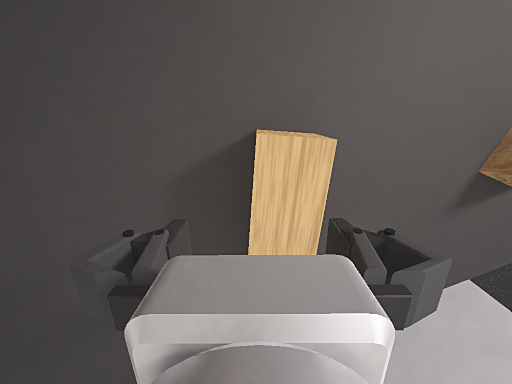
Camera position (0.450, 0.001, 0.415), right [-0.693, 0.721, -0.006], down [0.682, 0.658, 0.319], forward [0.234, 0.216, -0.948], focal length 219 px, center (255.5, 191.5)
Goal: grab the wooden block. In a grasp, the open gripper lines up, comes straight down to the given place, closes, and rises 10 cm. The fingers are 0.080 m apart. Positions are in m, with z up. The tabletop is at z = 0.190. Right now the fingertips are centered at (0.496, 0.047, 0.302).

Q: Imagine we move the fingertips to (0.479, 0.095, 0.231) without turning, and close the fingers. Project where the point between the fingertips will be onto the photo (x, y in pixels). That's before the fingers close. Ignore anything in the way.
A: (308, 217)

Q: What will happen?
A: A finger hits the wooden block on the way in.
